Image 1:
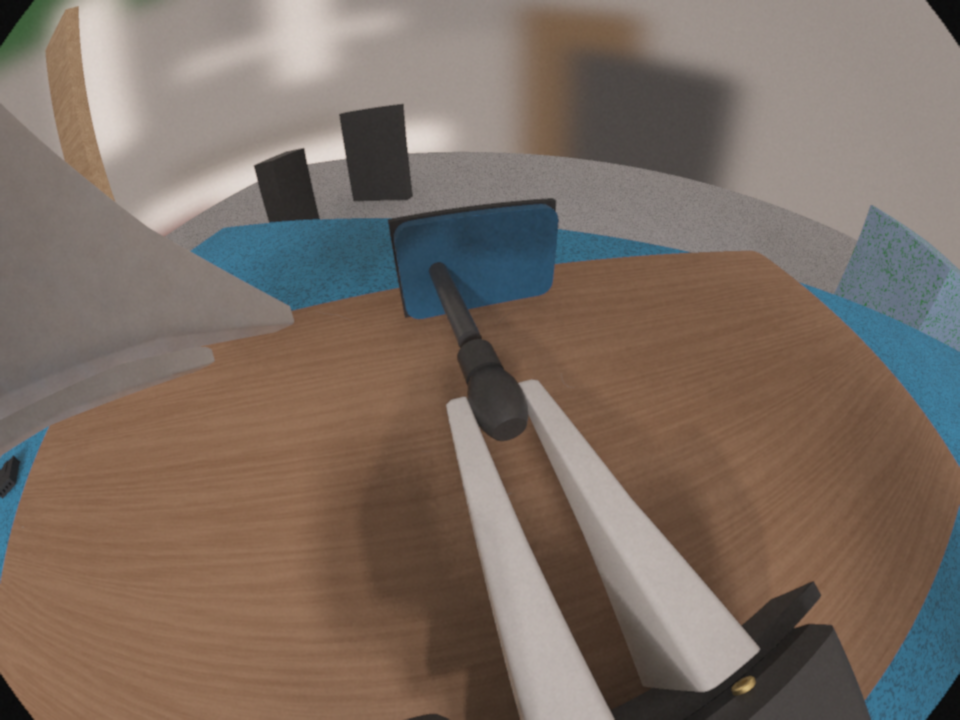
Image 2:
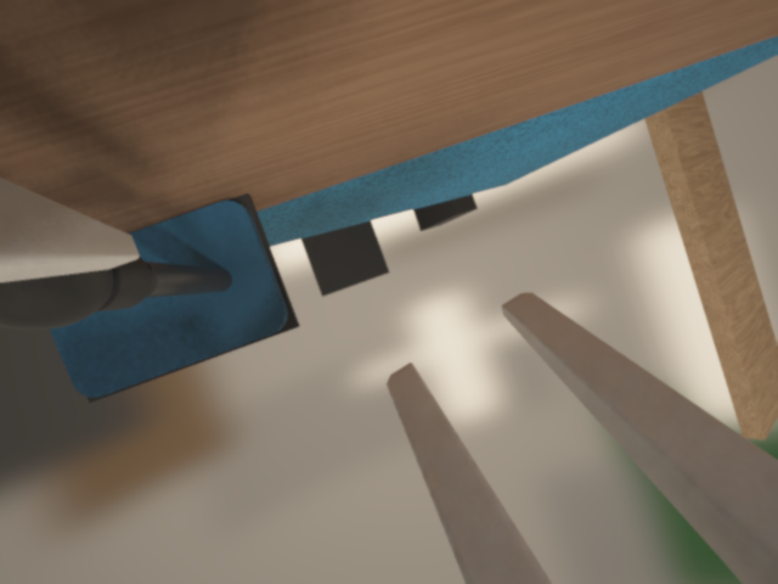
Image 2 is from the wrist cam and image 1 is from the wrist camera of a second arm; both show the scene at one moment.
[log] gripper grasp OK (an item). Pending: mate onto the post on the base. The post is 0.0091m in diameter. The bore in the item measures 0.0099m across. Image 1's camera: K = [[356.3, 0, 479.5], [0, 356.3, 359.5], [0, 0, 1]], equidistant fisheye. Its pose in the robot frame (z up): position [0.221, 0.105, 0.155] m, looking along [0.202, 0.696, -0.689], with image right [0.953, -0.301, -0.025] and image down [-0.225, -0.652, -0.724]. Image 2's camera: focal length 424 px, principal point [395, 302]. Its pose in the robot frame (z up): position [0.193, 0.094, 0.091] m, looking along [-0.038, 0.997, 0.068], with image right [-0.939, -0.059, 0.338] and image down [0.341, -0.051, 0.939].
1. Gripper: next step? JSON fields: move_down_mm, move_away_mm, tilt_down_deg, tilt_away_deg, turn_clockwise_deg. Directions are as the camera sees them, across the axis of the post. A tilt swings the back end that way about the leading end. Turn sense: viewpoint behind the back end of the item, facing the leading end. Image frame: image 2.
{"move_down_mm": 0.1, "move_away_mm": 0.3, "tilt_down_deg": 0, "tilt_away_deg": 0, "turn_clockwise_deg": 0}

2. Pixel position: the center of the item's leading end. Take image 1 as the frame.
[475, 353]

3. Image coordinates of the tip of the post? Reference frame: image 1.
[469, 340]

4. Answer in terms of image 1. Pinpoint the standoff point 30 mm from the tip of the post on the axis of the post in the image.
[497, 401]

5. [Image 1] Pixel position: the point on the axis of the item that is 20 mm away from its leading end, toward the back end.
[493, 394]

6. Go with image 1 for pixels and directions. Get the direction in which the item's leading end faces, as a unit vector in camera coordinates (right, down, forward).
[-0.30, -0.65, 0.70]

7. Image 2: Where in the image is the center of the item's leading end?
[121, 279]

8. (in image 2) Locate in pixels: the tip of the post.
[137, 279]

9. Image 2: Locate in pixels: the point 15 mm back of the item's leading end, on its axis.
[75, 278]

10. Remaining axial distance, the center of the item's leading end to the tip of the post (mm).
7.3 mm

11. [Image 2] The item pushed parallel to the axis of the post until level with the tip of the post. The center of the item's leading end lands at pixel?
[139, 279]

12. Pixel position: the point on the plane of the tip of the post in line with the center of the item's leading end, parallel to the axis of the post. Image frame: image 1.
[469, 340]
